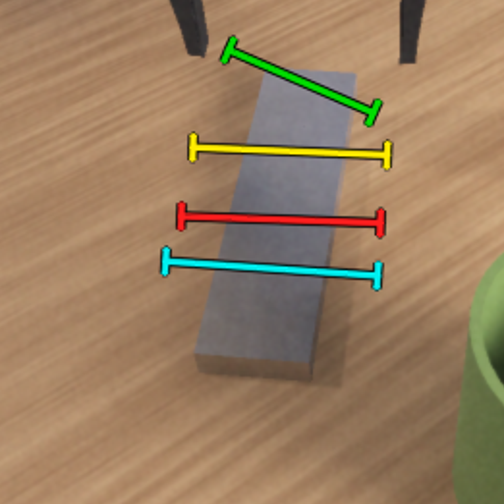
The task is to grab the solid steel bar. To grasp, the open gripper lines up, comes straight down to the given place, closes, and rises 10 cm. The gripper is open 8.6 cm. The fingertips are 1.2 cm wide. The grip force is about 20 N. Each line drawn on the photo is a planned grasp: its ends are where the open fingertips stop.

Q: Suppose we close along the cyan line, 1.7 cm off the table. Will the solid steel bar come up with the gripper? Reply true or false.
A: false
